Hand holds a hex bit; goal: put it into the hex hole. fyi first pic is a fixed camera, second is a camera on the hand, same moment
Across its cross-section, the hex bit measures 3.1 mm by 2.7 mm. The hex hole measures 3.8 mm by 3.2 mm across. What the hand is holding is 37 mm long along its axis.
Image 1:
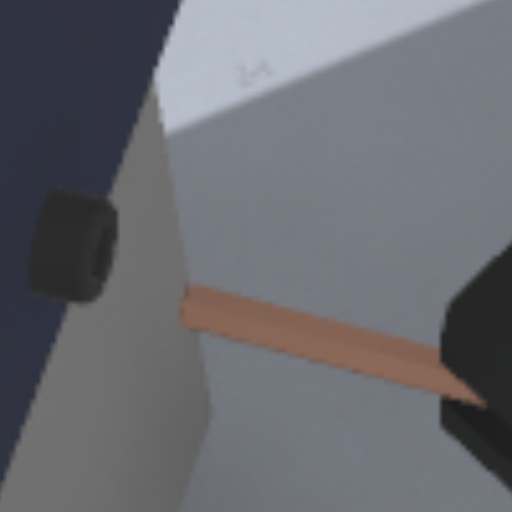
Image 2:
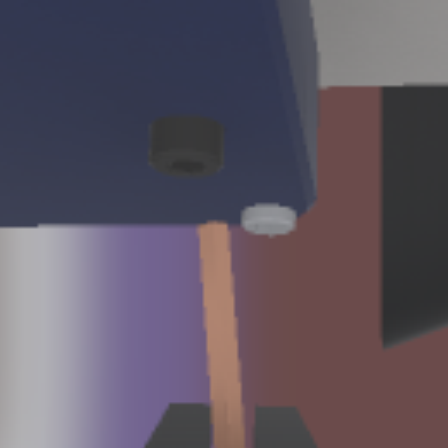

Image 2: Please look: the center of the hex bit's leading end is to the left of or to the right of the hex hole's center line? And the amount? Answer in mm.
3 mm right
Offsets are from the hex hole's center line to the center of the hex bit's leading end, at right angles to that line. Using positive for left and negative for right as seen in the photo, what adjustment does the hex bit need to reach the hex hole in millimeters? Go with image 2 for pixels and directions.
+3 mm
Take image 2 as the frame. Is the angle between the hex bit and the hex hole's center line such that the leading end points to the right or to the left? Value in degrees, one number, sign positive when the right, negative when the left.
-6
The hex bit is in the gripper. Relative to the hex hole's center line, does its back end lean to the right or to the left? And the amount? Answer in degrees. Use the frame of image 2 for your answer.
6° right
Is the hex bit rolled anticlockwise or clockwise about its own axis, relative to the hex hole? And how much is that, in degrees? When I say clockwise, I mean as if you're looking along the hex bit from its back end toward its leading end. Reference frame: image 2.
Hard to tell from this view: somewhere between 30° clockwise and 1° anticlockwise. I'd look again from closer, or from another side.
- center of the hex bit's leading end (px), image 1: (183, 303)
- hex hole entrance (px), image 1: (102, 253)
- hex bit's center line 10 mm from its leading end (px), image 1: (335, 343)
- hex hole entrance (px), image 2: (185, 167)
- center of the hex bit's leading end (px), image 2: (213, 226)
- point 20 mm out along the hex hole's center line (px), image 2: (177, 379)
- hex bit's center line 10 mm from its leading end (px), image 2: (221, 331)
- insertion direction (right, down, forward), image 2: [0.03, -0.98, 0.22]
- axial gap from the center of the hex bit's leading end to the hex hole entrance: 5 mm
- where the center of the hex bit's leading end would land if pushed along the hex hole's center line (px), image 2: (215, 169)
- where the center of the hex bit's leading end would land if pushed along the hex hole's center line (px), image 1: (102, 286)
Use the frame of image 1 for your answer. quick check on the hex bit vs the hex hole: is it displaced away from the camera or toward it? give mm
away from the camera, 2 mm
